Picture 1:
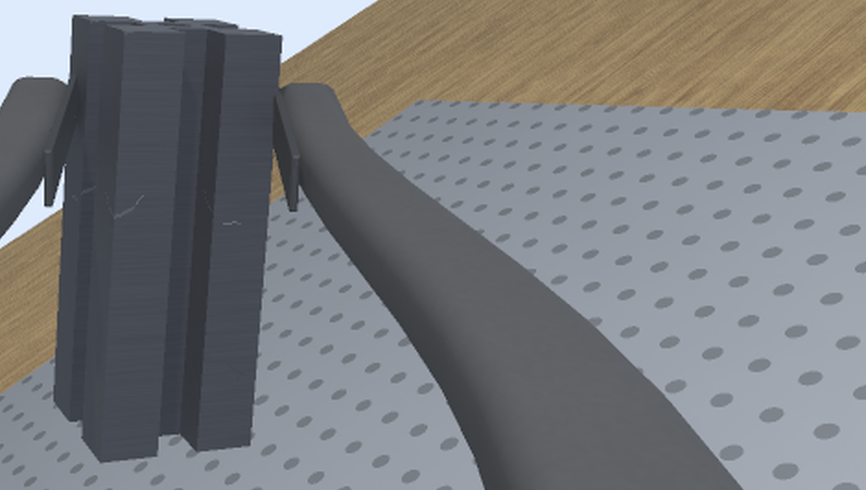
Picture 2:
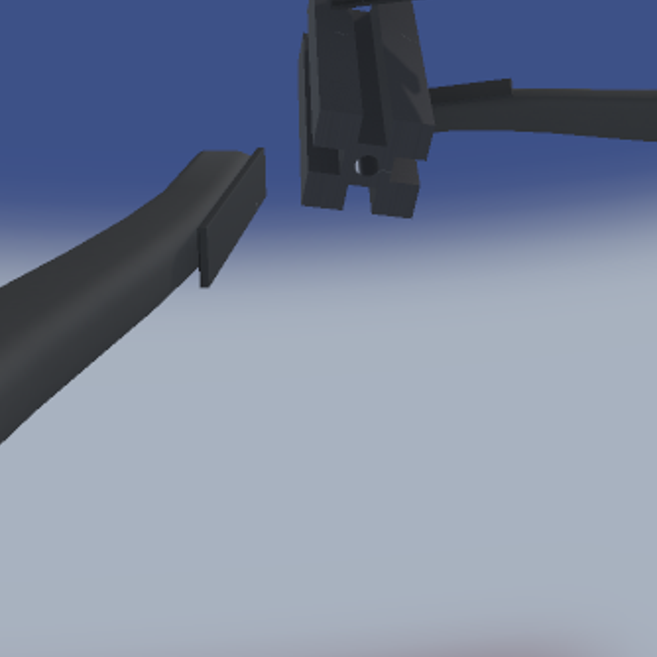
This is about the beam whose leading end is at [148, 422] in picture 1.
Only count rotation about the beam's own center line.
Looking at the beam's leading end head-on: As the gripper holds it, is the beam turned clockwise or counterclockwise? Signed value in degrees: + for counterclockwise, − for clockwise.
-22
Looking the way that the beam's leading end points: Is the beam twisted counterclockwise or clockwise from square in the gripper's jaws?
Counterclockwise
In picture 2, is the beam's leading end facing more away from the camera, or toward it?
Toward
